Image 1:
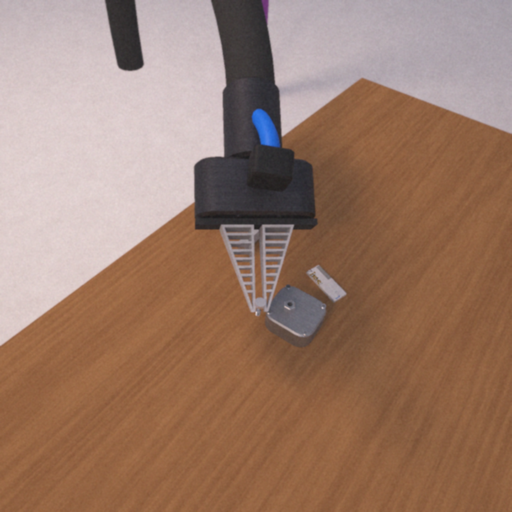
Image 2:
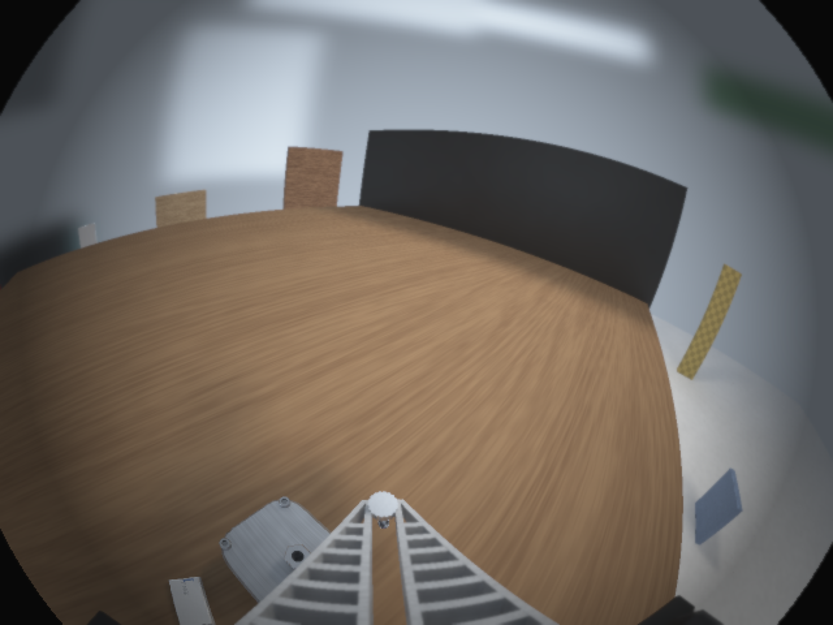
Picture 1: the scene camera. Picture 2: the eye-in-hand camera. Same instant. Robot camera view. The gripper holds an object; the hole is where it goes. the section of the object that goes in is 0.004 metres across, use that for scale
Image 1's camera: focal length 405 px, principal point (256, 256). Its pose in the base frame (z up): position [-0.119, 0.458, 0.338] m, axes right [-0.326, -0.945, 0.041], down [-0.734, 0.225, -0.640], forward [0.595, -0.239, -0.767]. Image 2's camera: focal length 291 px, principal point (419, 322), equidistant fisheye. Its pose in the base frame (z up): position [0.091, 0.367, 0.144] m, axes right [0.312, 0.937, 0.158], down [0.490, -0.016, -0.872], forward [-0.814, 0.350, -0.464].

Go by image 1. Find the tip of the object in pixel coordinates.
(257, 314)
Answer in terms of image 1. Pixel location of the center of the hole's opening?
(289, 304)
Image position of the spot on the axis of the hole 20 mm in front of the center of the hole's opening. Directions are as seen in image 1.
(292, 291)
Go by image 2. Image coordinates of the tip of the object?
(383, 524)
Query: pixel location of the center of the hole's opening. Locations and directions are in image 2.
(297, 556)
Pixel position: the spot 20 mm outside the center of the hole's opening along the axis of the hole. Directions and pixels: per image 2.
(286, 539)
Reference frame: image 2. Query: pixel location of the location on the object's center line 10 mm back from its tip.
(383, 514)
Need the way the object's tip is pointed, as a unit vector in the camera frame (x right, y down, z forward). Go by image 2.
[-0.08, 0.87, 0.48]
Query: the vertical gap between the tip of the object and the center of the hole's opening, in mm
8.9
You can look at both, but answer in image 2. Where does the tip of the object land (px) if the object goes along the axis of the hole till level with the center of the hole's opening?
(382, 532)
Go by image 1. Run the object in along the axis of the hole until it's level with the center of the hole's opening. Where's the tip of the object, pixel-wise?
(257, 319)
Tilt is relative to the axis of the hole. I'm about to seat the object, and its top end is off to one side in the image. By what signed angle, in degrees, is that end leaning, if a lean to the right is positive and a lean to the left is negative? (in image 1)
4°
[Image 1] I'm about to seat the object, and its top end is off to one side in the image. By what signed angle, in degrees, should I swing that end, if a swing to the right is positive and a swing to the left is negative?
-4°
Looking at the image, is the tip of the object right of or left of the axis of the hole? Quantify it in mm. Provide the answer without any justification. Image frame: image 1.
27.0 mm left
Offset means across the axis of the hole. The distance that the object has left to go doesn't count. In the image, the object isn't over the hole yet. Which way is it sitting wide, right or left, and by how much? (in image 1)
Left, 27.0 mm
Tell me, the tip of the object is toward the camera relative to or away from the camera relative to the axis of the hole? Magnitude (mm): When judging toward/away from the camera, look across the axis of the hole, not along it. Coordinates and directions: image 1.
20.9 mm toward
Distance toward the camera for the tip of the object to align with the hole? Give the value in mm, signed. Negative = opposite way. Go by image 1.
-20.9
